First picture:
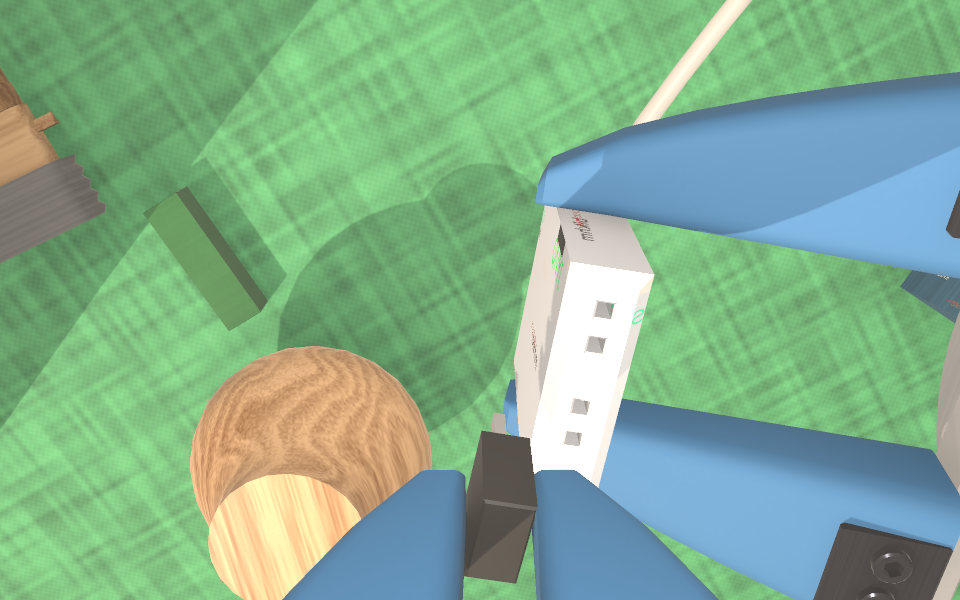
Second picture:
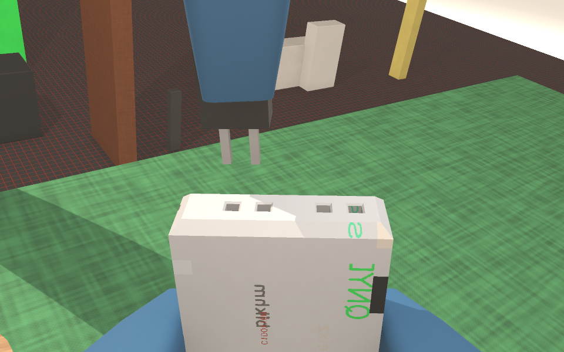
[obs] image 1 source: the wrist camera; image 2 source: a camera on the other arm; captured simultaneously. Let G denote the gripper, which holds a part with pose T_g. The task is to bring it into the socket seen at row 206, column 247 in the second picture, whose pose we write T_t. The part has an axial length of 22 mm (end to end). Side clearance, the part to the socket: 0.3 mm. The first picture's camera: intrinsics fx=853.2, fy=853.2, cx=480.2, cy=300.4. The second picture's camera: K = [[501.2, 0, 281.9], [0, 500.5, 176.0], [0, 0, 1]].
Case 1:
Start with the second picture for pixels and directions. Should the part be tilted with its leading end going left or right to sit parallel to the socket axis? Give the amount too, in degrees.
Left, 2 degrees
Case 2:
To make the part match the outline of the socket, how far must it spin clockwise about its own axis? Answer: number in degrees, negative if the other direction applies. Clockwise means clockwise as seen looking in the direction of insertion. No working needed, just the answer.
-2
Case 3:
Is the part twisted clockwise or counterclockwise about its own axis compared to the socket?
Clockwise
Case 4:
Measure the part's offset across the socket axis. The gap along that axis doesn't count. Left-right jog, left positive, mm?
-0.7 mm
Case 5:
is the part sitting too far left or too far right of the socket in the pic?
too far left
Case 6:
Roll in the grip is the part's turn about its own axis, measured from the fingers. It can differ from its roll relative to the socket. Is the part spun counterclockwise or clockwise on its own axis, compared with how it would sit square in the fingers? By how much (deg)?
Clockwise, 12 degrees
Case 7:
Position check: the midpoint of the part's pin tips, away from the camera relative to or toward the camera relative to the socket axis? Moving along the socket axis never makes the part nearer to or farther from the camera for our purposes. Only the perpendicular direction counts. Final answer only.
Away
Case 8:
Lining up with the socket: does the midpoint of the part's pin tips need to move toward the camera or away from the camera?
Toward
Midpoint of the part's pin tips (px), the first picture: [494, 433]
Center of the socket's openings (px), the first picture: [577, 424]
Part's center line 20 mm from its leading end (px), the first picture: [499, 533]
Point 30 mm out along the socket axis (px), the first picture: [605, 577]
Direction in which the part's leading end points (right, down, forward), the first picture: [-0.02, -0.43, 0.90]
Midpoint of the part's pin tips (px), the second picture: [241, 162]
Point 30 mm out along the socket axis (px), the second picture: [238, 14]
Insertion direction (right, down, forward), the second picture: [0.01, 0.86, 0.50]
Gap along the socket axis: 2.0 mm
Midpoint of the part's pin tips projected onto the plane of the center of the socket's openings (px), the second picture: [242, 171]
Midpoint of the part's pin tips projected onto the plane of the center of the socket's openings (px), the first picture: [494, 426]
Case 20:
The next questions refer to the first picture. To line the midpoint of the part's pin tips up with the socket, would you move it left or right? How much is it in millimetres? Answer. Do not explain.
Right, 11.3 mm
